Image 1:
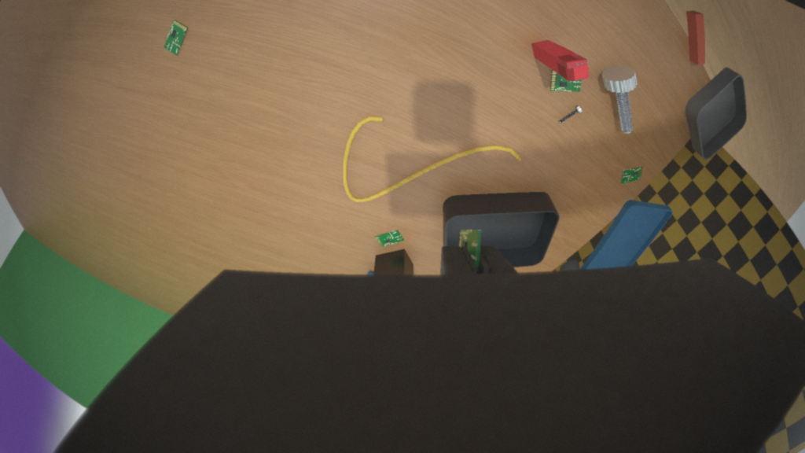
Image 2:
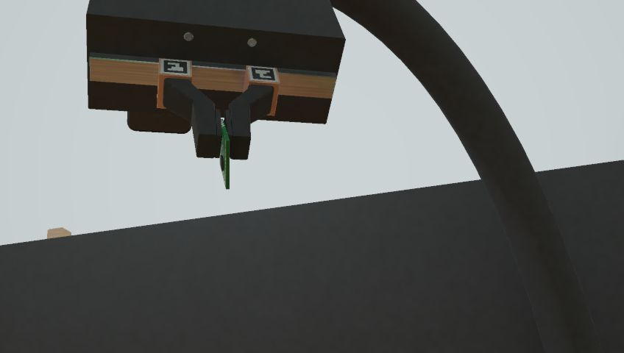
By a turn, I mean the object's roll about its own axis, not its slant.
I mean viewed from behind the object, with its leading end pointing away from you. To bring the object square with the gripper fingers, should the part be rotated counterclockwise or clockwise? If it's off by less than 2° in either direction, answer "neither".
Counterclockwise
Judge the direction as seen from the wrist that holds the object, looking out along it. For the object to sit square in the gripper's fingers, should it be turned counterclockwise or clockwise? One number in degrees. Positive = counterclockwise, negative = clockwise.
4
